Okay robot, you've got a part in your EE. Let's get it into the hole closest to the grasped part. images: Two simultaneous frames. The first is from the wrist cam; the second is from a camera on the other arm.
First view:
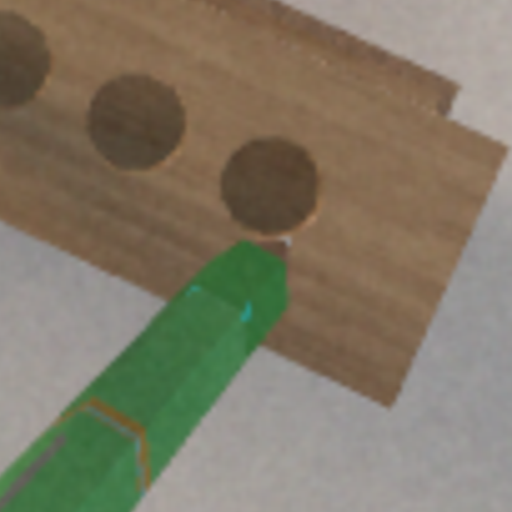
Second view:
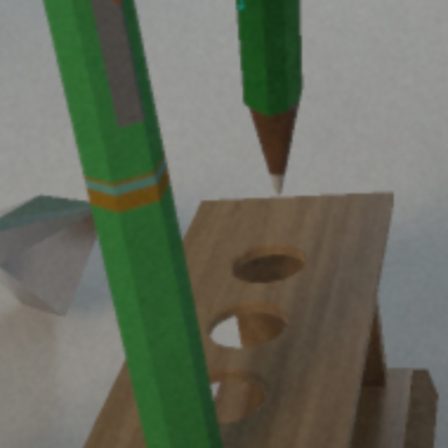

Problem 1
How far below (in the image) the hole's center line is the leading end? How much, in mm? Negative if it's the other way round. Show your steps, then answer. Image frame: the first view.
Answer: Leading end at [285, 240], hole at [271, 187]
Gap along the axis ≈ 9.5 mm
Pushed straight in, it lands at [271, 216]
Its miss has a component of 28.8 px toward the bottom of the picture
Scale that way ≈ 10.52 px/mm
Offset = 28.8 / 10.52 = 2.7 mm
Final answer: 2.7
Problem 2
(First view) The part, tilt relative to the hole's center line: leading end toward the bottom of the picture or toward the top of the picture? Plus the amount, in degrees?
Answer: 1 deg up
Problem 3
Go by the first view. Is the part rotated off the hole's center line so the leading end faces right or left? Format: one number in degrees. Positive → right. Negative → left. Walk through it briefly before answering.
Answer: Leading end at [285, 240]
50 mm back along its center line: [144, 403]
If it were straight, that would be at [395, 417]
The difference has a component of 245.3 px left
At about 14.86 px/mm, that's 245.3 / 14.86 = 16.5 mm
Its tail end leans asin(16.5 / 50) = 19° that way, so its leading end points right
Final answer: 19
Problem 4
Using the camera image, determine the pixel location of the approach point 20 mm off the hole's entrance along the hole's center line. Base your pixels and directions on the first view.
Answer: [304, 237]
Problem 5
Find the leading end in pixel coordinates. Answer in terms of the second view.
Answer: [278, 192]
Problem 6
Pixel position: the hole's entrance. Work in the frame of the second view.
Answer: [268, 262]
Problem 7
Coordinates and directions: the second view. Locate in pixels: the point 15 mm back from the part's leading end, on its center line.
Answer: [273, 101]
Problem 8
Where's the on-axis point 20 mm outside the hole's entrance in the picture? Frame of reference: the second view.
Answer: [244, 120]
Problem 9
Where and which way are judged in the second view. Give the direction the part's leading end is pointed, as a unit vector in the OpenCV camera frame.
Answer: [0.13, 0.72, 0.69]
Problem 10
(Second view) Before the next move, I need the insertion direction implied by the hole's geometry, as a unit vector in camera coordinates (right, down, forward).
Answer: [0.19, 0.89, 0.41]
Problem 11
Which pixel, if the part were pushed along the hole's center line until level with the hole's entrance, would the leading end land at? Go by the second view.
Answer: [288, 258]
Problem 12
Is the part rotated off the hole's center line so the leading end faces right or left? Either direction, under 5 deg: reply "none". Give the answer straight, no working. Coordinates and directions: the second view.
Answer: none
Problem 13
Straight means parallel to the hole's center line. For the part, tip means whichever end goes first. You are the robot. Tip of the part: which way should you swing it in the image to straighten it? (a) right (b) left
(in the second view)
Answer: a
